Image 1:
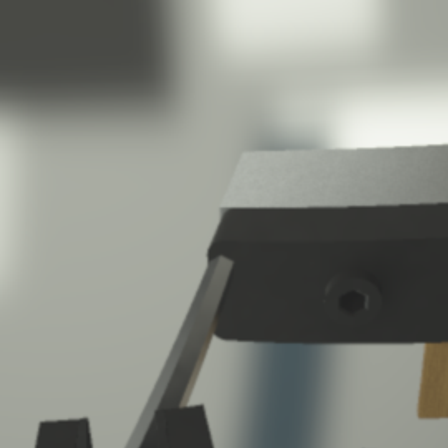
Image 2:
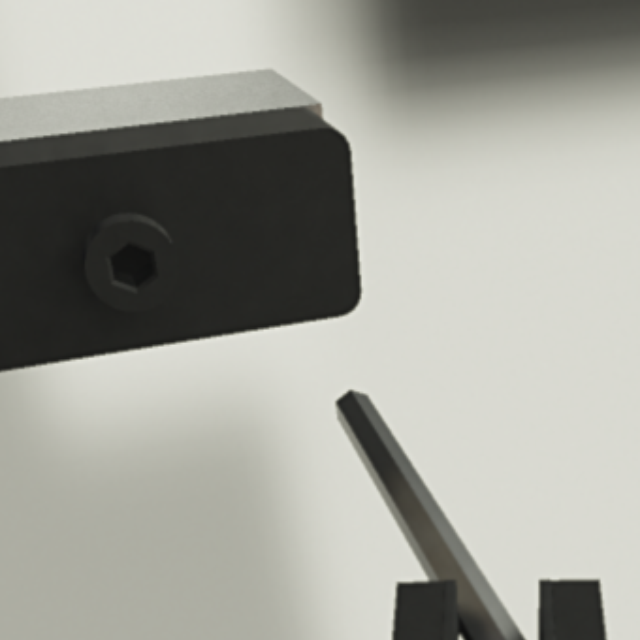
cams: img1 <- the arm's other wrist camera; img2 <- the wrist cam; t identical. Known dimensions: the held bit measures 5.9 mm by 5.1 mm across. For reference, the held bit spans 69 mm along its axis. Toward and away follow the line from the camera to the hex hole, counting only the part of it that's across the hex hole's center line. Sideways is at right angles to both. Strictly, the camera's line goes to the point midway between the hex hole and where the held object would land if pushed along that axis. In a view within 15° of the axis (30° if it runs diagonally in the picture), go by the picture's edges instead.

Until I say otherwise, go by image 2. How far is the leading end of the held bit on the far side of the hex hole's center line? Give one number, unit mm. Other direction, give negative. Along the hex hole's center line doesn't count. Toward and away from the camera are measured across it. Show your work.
Image 2: leading end at [351, 405], hex hole at [132, 267]
Image 1: leading end at [221, 267], hex hole at [353, 303]
Let g be the gap along the axis, d the offset away from image 2's camera, and s the offset to the right in image 2
s ≈ 19.2 mm
In image 2 it looks 28.0 mm out along the axis: 0.29 g + 0.94 d - 0.18 s = 28.0
In image 1 it looks -7.2 mm out along the axis: 0.55 g - 0.79 d + 0.27 s = -7.2
Solving: g = 17.7 mm, d = 28.0 mm
Answer: 28.0

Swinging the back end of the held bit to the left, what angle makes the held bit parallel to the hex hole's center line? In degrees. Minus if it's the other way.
-1

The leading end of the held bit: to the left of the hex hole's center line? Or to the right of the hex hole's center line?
right

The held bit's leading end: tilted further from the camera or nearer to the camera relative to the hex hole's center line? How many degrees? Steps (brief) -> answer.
If it were straight, the held bit would be seen about 28° from end-on
It's seen about 28° from end-on
Its back end leans 28 - 28 = 0°
Answer: 0 degrees
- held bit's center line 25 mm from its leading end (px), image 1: [195, 336]
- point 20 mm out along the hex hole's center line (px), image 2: [147, 309]
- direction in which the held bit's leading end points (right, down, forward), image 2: [-0.28, -0.51, 0.81]
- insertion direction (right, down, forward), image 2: [-0.29, -0.49, 0.82]
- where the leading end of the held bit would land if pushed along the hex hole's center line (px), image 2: [323, 363]
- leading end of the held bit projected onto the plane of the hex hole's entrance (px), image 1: [236, 227]
